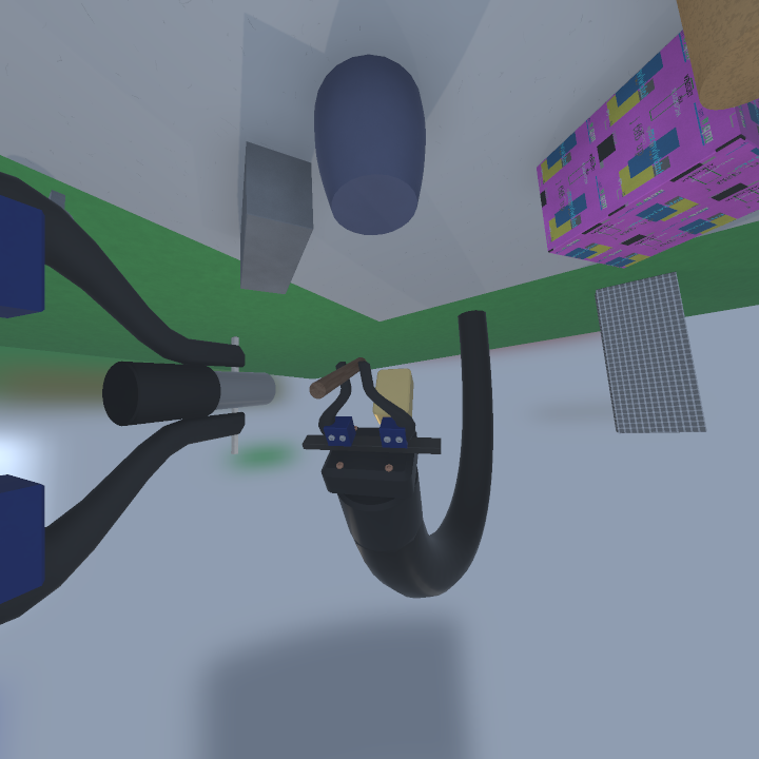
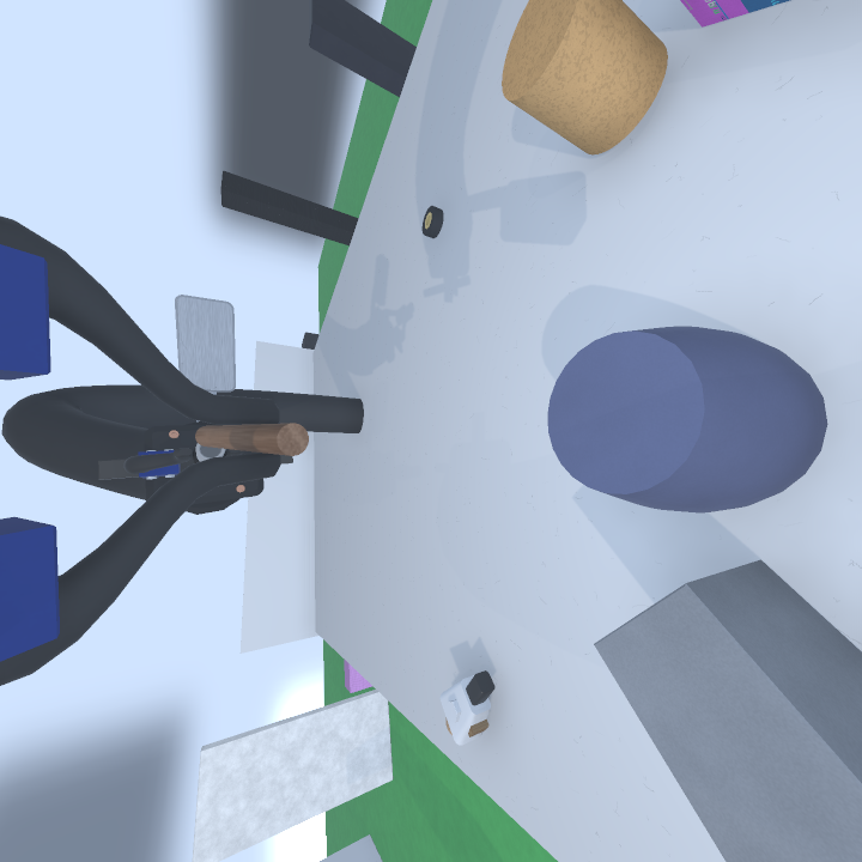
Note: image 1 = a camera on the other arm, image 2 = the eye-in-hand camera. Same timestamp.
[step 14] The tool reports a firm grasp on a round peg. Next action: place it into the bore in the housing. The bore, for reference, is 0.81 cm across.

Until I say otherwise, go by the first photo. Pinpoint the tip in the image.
x=317, y=390
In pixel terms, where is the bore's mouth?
x=264, y=388
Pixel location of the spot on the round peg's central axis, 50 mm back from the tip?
x=352, y=368
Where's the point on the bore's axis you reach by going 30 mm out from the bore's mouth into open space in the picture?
x=314, y=387
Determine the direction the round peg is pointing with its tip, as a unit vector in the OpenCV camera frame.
[-0.22, 0.23, -0.95]
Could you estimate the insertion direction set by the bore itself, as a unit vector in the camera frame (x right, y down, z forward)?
[-0.39, 0.00, -0.92]
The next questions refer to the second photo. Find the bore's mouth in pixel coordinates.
x=211, y=448
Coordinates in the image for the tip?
x=207, y=436
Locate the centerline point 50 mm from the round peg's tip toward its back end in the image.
x=262, y=438
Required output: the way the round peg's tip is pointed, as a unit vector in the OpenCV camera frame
[-0.74, 0.00, 0.67]
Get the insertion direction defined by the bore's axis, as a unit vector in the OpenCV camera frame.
[-0.55, 0.15, 0.82]
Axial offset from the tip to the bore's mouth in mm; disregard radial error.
30.3 mm
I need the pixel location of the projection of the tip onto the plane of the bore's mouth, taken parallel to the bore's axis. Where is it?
x=206, y=446
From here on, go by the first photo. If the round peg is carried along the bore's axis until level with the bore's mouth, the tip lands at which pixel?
x=266, y=393
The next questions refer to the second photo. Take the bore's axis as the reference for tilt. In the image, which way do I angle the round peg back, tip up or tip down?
Tip down
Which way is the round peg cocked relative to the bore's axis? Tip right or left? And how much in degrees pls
Left, 14.8°
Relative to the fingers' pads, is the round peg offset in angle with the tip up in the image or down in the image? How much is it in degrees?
0.0°
